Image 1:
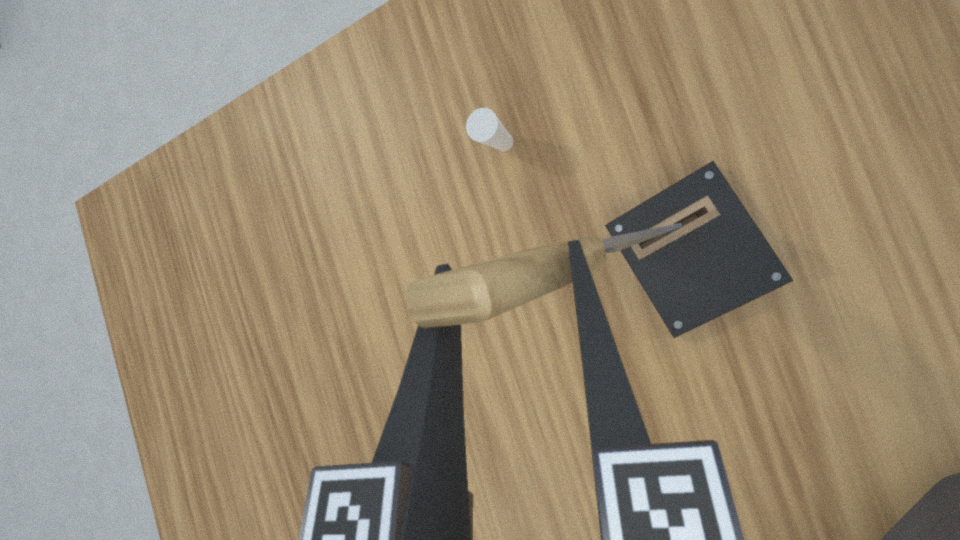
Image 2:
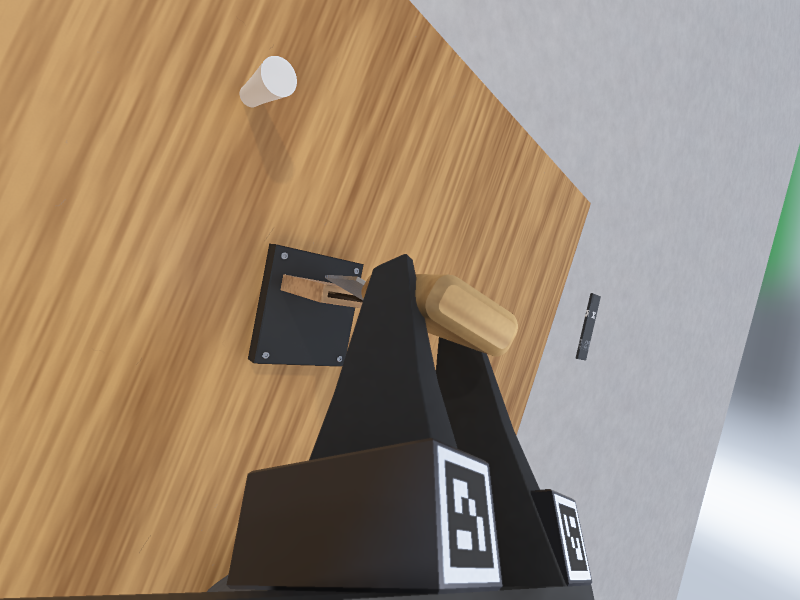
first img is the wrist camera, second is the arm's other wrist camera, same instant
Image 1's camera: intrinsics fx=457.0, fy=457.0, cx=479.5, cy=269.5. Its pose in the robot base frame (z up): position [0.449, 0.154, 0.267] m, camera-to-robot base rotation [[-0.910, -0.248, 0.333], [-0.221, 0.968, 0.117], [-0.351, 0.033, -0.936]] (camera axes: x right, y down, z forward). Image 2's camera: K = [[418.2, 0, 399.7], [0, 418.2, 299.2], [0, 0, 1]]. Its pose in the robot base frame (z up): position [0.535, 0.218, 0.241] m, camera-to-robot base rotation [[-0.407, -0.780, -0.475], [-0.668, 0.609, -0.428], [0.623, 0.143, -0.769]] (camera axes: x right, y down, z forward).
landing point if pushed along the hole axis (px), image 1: [651, 230]
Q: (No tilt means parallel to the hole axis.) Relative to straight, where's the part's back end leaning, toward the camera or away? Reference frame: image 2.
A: It's leaning toward the camera.
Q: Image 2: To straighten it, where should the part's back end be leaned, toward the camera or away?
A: It should be leaned away from the camera.
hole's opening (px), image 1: [672, 228]
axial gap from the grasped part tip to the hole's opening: 4.7 mm
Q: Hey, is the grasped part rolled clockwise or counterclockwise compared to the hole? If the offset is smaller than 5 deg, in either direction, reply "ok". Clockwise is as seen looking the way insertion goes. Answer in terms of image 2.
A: clockwise
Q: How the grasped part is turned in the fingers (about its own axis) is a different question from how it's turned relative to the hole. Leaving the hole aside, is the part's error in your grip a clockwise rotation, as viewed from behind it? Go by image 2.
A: No
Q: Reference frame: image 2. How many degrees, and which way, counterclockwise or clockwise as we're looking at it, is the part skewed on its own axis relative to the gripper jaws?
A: 2.5 degrees counterclockwise
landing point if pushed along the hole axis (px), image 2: [342, 289]
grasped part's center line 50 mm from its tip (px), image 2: [374, 296]
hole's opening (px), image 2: [352, 298]
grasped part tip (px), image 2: [347, 290]
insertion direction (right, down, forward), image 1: [0.35, -0.03, 0.94]
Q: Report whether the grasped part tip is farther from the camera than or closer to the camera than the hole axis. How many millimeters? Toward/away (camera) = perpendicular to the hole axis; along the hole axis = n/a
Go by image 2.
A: closer, 7.5 mm
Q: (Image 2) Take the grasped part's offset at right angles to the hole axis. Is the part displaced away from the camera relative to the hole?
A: No
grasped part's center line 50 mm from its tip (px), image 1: [601, 246]
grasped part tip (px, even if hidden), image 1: [651, 229]
